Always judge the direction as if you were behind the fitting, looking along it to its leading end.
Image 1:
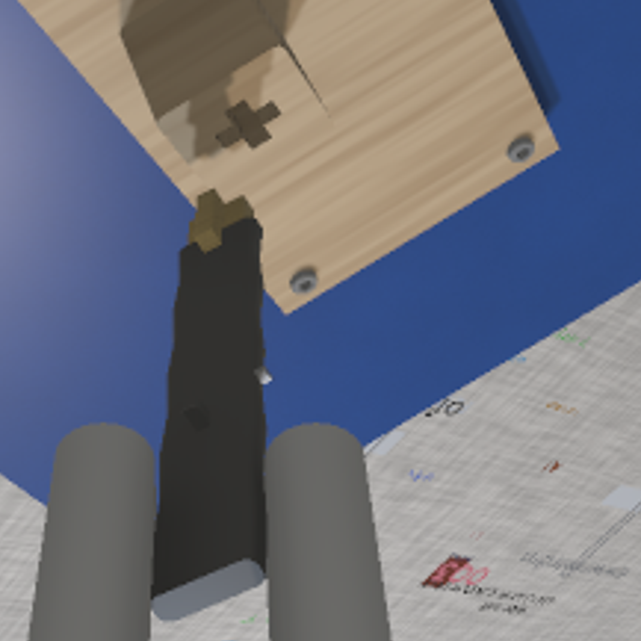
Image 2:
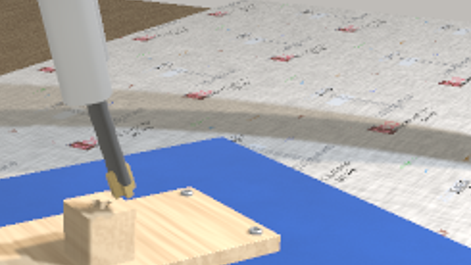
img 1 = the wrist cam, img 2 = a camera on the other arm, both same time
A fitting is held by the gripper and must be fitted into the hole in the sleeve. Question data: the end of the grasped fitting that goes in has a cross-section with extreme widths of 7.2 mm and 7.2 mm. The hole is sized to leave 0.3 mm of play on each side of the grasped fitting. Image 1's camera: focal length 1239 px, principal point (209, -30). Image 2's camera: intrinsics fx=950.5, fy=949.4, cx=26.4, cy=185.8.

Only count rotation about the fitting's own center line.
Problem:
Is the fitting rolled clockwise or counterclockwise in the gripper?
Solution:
counterclockwise
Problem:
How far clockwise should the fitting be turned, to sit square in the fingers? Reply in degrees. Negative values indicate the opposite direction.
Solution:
30
